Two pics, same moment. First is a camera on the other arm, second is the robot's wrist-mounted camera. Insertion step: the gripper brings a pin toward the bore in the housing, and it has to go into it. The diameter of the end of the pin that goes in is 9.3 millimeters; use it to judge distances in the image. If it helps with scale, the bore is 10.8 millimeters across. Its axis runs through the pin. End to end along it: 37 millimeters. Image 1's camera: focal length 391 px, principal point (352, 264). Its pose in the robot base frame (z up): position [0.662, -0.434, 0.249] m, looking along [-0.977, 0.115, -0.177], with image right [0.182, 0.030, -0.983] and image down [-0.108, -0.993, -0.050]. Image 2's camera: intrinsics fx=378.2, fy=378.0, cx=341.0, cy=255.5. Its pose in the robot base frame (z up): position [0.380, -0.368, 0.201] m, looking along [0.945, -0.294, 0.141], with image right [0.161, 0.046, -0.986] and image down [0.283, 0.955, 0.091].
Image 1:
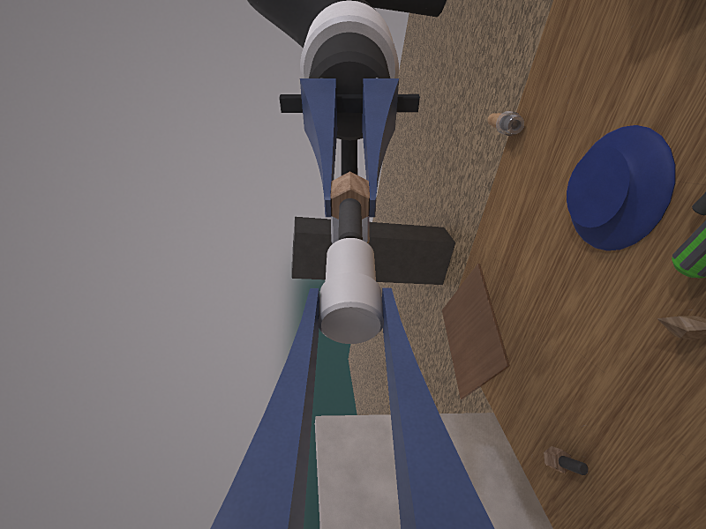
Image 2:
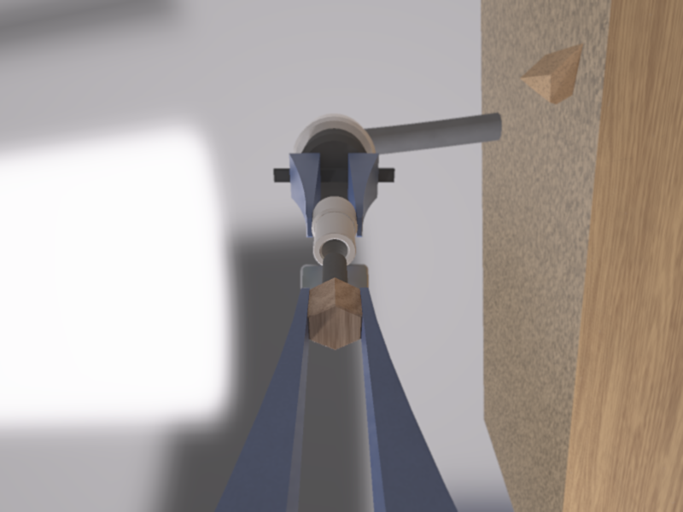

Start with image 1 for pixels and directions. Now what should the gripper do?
It's lined up and straight, so push it straight in.
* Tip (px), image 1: (350, 243)
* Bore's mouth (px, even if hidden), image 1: (350, 255)
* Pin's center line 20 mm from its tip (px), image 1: (350, 212)
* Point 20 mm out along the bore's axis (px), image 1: (350, 222)
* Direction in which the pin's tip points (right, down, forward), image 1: [0.01, 0.68, -0.73]
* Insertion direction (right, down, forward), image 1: [0.01, 0.68, -0.73]
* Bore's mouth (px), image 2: (334, 251)
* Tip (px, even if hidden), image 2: (334, 261)
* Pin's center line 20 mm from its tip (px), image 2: (334, 293)
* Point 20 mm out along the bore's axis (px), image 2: (334, 281)
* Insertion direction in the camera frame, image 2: [-0.02, -0.54, 0.84]
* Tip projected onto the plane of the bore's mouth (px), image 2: (334, 251)
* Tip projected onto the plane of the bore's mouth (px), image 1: (350, 255)
